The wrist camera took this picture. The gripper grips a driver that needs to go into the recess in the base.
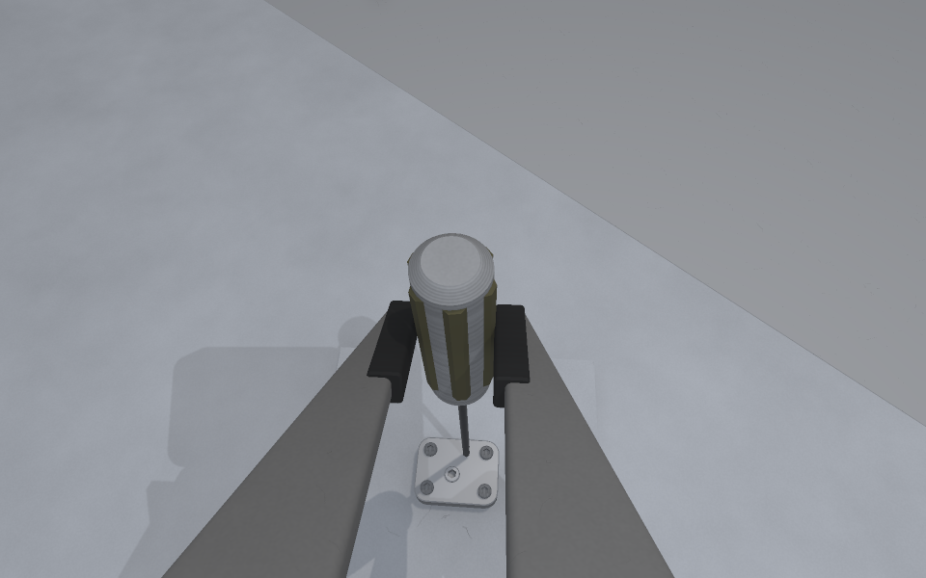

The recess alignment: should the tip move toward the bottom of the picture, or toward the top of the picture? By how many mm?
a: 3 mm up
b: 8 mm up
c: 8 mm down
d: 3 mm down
c
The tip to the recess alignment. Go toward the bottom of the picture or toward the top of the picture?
down
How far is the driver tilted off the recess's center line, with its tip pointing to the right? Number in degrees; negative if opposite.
+1
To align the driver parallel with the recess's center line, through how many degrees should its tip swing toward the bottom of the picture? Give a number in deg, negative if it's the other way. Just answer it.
-1
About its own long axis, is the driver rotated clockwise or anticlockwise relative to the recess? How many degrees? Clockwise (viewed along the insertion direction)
Unclear from this view: probably between 23° clockwise and 9° anticlockwise. A closer look or another angle would help.
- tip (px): (466, 453)
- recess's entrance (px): (452, 473)
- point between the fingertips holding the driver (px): (457, 315)
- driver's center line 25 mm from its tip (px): (464, 435)
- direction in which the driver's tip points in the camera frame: [0.03, 0.51, 0.86]
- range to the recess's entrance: 25.9 cm
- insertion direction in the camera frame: [0.02, 0.51, 0.86]
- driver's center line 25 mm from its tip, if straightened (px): (465, 436)
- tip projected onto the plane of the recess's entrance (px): (466, 454)
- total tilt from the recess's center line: 1°
